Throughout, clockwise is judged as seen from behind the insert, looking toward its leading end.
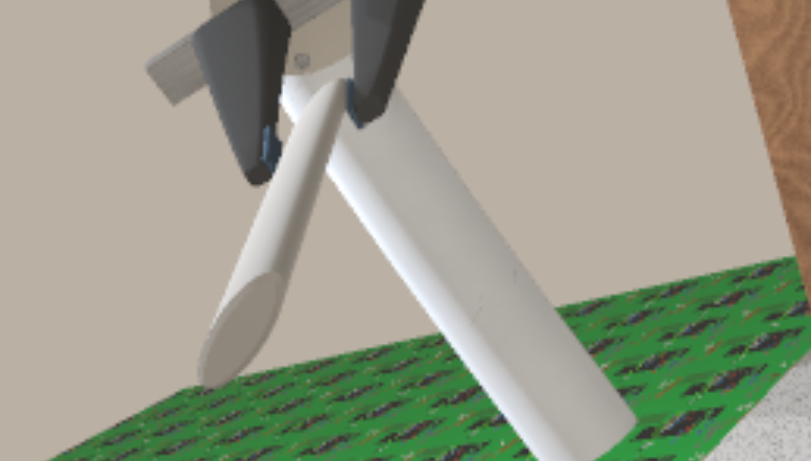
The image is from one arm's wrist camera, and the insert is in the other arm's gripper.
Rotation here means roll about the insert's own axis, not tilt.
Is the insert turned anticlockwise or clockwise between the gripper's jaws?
Clockwise

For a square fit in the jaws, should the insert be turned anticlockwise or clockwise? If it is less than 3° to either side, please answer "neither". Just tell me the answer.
Anticlockwise
